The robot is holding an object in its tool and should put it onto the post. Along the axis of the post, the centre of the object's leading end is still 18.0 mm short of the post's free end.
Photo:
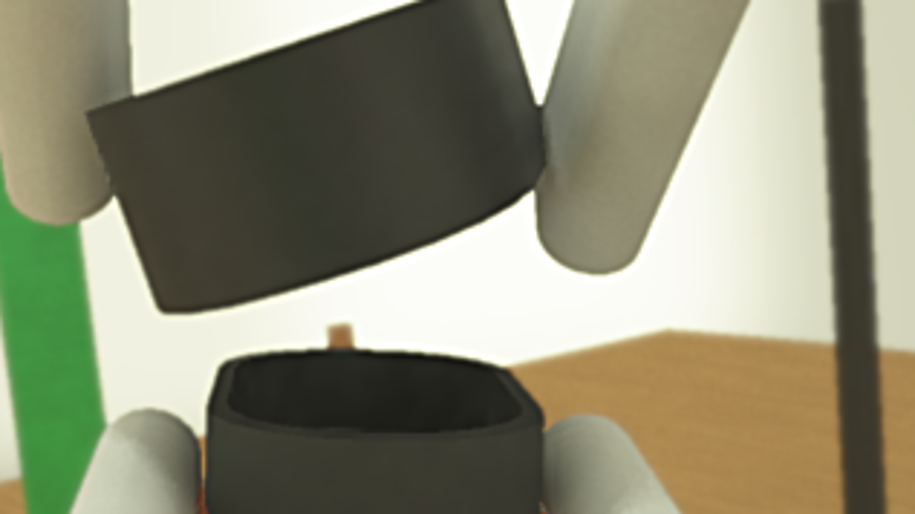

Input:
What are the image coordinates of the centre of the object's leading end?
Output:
[366, 224]

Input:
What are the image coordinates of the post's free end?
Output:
[369, 385]

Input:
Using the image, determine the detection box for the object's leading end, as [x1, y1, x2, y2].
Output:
[157, 148, 553, 317]

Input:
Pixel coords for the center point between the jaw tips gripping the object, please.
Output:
[329, 163]

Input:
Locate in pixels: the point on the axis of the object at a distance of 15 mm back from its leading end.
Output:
[321, 86]

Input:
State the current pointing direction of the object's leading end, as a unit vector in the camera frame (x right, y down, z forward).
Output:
[0.32, 0.93, 0.19]

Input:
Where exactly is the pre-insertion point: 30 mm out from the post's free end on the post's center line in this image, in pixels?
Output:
[375, 109]

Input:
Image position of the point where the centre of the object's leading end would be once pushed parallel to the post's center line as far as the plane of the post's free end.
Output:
[362, 393]

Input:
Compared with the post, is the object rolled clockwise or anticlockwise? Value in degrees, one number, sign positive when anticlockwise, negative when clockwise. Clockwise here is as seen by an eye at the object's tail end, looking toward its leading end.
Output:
-15

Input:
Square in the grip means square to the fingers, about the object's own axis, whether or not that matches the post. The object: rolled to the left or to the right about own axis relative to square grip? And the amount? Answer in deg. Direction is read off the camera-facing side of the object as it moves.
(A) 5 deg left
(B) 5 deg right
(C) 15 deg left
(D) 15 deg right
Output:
C

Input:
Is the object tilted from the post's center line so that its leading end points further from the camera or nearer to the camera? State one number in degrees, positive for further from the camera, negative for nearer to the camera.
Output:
4

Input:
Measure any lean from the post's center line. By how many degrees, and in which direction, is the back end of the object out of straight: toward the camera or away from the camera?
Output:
4°, toward the camera

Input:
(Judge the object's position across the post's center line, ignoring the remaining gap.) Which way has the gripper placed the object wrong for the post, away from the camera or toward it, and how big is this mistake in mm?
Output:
Toward the camera, 4.5 mm.

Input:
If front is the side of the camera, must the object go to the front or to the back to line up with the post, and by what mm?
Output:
To the back, 4.5 mm.

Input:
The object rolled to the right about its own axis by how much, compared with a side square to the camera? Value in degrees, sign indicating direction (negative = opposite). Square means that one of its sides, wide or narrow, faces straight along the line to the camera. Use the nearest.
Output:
-14

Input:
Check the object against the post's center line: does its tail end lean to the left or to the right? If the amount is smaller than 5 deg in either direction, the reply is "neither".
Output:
left
